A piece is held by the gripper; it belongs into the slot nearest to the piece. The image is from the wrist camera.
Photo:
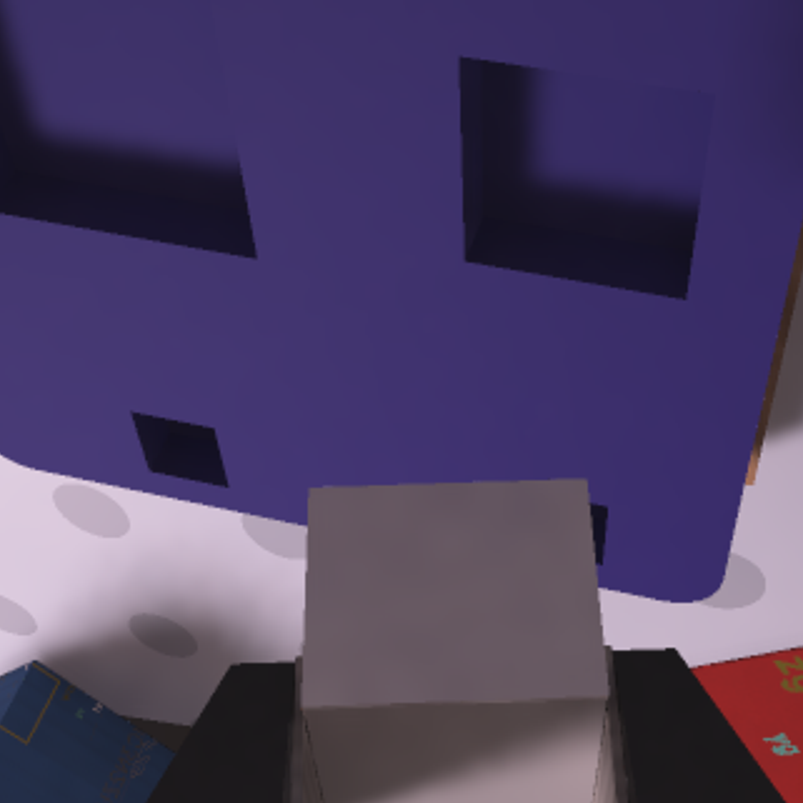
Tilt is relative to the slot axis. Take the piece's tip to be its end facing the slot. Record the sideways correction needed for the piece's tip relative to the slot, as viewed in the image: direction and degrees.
Right, 17.5°
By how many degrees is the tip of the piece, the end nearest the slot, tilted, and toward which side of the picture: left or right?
17.5° to the left
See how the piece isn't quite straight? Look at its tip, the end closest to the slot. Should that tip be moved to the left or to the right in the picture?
Right
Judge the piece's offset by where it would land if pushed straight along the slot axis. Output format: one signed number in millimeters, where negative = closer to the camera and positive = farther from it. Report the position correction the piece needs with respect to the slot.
-13
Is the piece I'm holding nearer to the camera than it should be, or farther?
It's farther than it should be.
